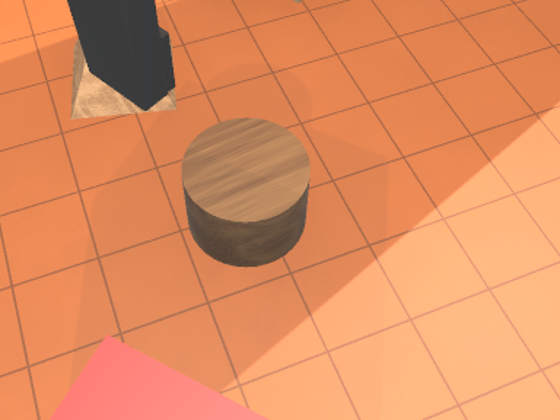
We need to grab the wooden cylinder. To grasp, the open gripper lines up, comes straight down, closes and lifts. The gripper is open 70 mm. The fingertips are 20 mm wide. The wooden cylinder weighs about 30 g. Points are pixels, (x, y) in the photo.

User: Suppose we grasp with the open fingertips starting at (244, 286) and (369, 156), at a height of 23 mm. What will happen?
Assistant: It slips out as the fingers close.
